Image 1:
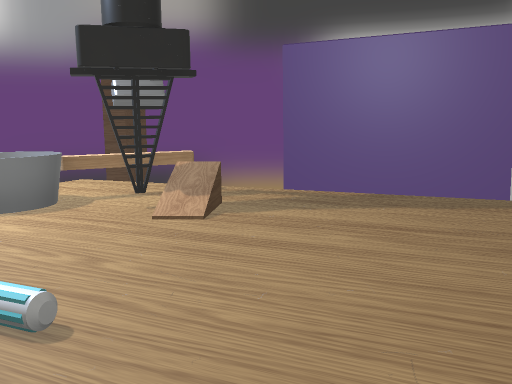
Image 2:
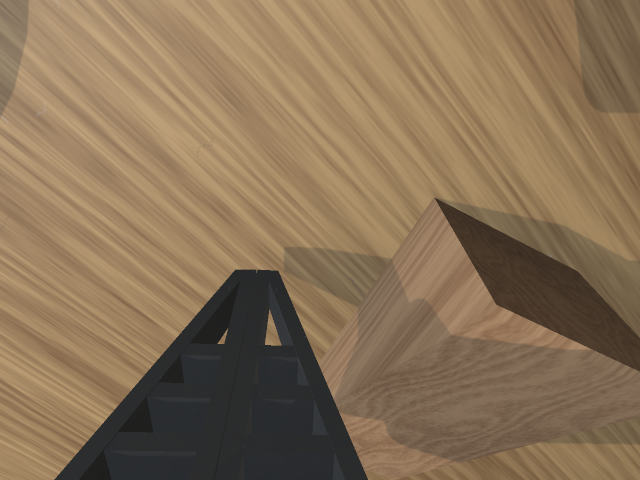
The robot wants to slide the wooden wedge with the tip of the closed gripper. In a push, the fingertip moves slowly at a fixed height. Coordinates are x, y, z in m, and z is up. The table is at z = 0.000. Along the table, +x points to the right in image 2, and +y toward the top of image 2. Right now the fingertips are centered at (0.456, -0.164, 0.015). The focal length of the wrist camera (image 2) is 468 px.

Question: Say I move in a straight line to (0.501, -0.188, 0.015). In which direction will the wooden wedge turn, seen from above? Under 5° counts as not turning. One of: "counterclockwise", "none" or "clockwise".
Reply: none

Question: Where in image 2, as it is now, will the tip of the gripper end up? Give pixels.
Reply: (448, 365)

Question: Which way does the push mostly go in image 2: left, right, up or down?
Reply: right

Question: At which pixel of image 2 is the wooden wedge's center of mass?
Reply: (449, 364)
